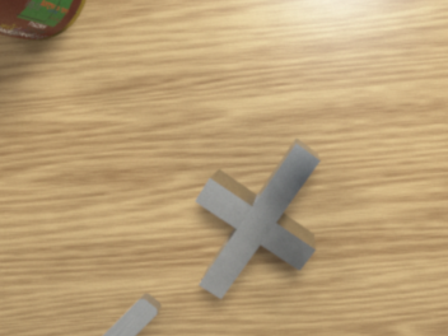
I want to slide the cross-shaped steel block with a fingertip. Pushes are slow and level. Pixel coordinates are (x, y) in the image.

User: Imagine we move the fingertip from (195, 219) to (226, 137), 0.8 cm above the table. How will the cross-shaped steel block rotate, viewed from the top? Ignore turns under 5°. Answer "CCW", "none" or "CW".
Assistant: CW

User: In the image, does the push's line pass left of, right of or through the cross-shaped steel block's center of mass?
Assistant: Left of it

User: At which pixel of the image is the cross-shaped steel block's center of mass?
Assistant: (258, 218)

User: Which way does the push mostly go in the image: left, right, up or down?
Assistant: up
